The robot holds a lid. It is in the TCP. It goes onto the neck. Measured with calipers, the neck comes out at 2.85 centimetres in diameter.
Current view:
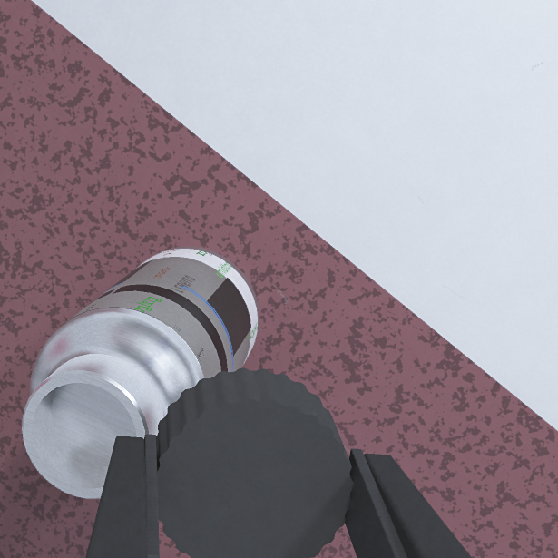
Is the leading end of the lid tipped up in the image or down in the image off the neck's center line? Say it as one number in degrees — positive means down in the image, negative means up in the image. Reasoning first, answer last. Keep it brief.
Leading end at (245, 454)
10 mm back along its center line: (251, 483)
If it were straight, that would be at (235, 477)
The difference has a component of 5.6 px down in the image
At about 5.36 px/mm, that's 5.6 / 5.36 = 1.0 mm
Its tail end leans asin(1.0 / 10) = 6° that way, so its leading end points up in the image
Final answer: -6
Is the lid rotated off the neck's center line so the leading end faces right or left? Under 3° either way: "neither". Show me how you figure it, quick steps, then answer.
Leading end at (245, 454)
10 mm back along its center line: (251, 483)
If it were straight, that would be at (235, 477)
The difference has a component of 15.6 px right
At about 5.67 px/mm, that's 15.6 / 5.67 = 2.8 mm
Its tail end leans asin(2.8 / 10) = 16° that way, so its leading end points left
Final answer: Left
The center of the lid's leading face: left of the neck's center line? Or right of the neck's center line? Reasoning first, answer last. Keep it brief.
Leading end at (245, 454), neck at (83, 436)
Gap along the axis ≈ 14.3 mm
Pushed straight on, it lands at (258, 425)
Its miss has a component of 175.7 px right
Scale that way ≈ 4.76 px/mm
Offset = 175.7 / 4.76 = 36.9 mm
Final answer: Right
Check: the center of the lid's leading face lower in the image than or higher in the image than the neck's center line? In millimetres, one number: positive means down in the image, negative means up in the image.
-6.2
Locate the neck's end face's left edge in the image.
(23, 429)
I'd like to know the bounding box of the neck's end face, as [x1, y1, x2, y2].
[23, 373, 145, 497]
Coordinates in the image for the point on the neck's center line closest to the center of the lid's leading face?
(59, 463)
